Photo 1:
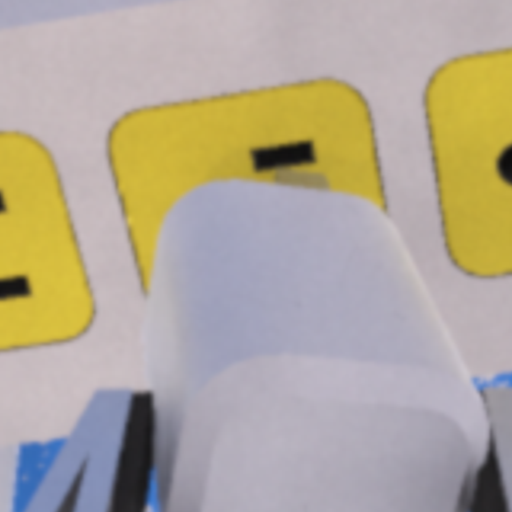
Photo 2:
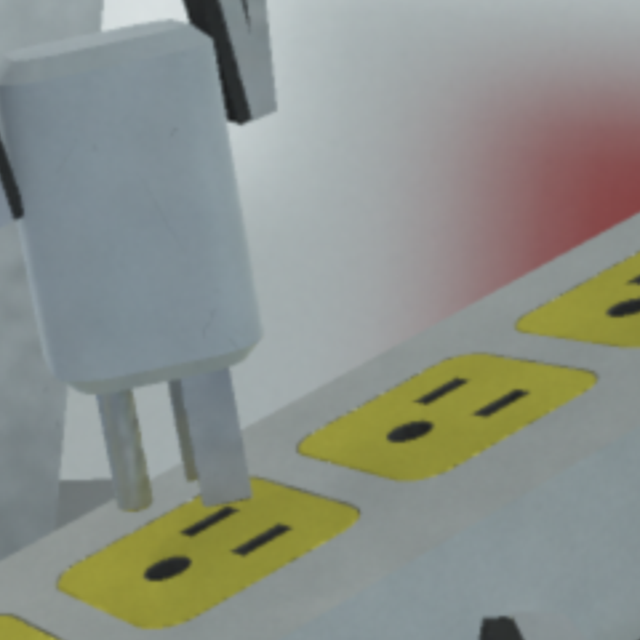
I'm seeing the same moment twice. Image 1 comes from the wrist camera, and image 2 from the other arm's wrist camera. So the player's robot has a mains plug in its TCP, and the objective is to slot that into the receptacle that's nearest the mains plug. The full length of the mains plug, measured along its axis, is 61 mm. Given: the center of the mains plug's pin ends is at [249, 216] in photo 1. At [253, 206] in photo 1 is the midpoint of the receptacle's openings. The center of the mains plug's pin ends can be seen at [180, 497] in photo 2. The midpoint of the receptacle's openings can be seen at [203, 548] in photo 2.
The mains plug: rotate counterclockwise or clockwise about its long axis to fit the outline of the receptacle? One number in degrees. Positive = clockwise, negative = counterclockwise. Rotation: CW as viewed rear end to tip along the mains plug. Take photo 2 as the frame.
-22
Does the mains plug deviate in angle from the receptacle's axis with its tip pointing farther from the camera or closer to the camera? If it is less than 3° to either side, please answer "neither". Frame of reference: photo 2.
closer
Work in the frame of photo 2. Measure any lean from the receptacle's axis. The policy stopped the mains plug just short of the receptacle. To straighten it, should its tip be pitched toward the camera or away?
Its tip should be pitched away from the camera.
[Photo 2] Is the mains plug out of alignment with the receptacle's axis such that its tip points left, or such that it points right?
left
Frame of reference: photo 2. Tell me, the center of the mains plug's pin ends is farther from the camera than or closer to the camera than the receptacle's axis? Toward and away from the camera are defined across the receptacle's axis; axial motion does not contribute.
farther
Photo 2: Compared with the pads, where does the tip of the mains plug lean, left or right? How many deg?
9° left
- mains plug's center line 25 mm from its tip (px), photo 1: [275, 310]
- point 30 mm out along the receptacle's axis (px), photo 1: [242, 323]
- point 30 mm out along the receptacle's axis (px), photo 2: [130, 341]
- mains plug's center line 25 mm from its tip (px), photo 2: [145, 314]
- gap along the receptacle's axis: 7.0 mm
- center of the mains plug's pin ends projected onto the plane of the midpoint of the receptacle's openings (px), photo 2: [196, 544]
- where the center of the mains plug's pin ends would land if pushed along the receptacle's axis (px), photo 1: [251, 192]
